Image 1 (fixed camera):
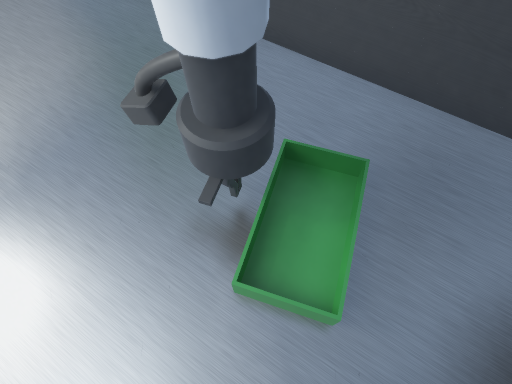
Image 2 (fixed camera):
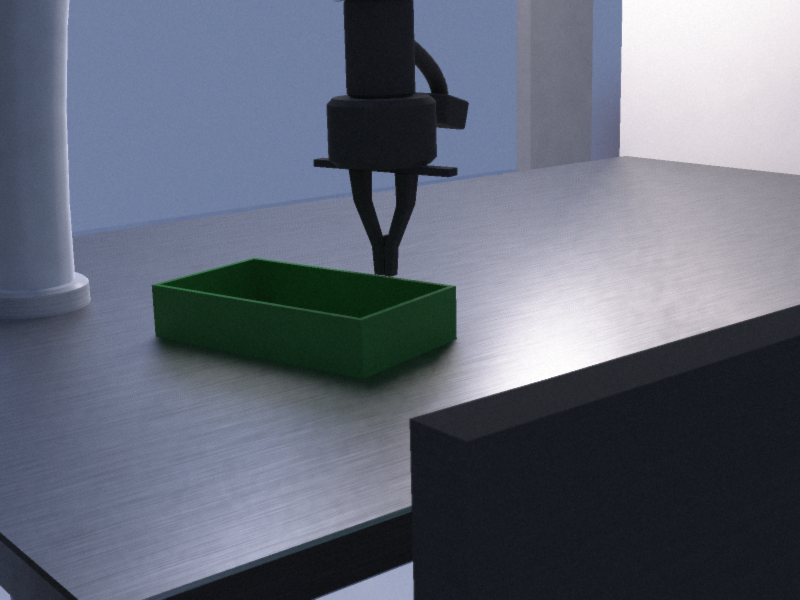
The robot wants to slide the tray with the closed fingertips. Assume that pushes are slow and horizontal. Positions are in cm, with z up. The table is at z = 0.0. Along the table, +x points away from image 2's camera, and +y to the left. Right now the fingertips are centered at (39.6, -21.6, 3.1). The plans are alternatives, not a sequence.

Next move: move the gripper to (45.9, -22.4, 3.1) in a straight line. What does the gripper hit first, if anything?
Nothing

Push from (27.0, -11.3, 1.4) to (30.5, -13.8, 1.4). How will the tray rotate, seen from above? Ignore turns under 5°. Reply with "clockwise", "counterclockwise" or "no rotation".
no rotation

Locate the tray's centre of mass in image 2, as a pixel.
(303, 320)

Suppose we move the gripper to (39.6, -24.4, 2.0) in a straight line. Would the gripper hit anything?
No.

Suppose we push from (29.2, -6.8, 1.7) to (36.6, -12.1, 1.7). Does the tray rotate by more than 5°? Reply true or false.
true

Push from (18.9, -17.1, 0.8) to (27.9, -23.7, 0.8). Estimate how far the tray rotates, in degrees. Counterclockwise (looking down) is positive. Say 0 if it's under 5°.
26

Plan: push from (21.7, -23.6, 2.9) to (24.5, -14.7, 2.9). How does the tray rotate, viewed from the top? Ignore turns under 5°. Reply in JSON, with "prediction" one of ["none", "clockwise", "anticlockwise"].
{"prediction": "clockwise"}

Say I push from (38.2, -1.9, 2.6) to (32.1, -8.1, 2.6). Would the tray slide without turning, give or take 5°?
No.
